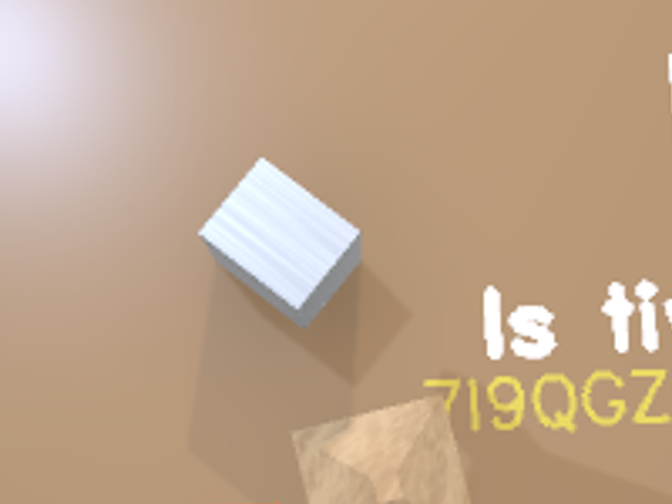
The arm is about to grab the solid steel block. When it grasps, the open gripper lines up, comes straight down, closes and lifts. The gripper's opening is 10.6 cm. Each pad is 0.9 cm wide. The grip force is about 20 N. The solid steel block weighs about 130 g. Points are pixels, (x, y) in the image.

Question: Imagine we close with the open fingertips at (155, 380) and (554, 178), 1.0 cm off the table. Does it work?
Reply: No
